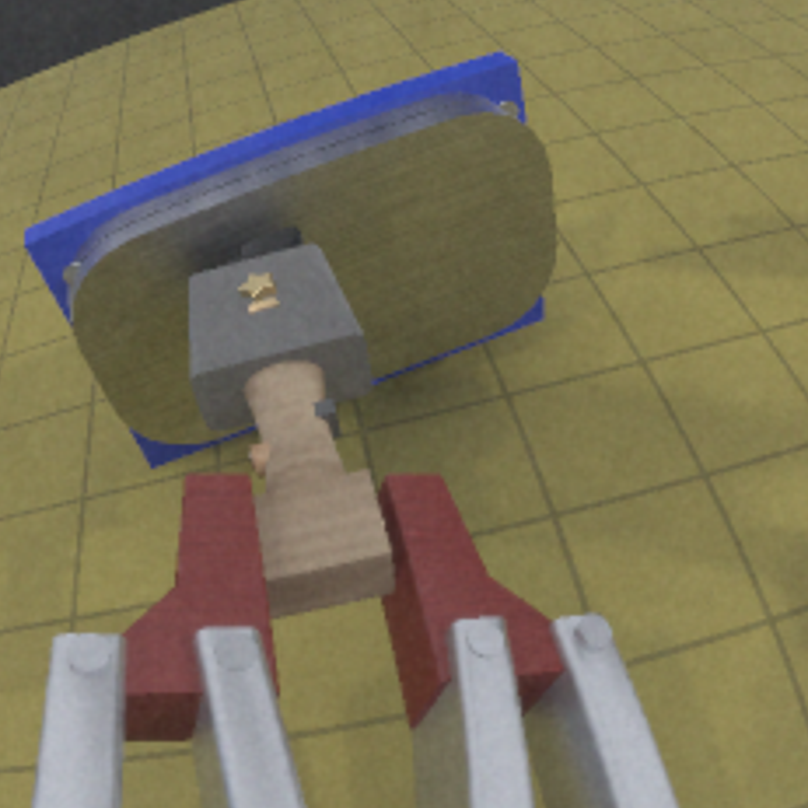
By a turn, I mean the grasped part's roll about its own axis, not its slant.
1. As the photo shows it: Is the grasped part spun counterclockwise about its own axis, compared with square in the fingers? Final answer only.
Yes
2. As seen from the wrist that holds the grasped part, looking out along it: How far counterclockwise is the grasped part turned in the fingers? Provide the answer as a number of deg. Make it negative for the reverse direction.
20
